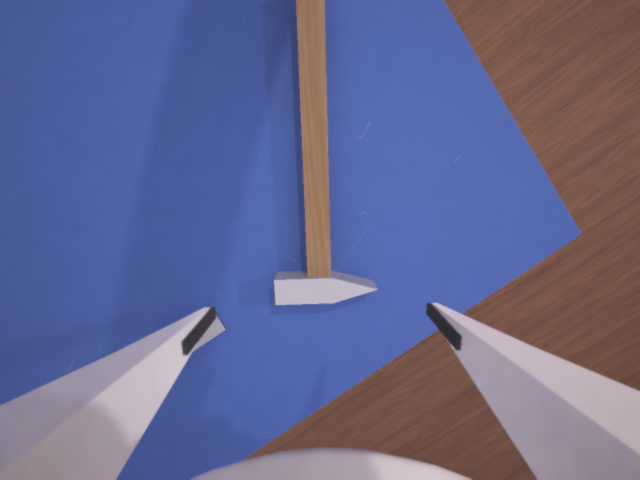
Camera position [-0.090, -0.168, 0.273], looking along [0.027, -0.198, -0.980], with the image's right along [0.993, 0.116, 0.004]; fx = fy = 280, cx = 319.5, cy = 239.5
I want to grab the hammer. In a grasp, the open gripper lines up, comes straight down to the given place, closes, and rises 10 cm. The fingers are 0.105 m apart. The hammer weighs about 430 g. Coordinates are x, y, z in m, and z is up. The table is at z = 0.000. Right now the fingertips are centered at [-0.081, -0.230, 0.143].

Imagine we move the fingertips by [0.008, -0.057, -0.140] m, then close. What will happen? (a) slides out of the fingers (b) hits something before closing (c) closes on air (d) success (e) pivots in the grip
c

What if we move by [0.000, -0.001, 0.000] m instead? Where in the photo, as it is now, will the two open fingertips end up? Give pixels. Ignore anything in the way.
[216, 314] and [425, 310]

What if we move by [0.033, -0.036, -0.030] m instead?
[283, 349] and [449, 346]
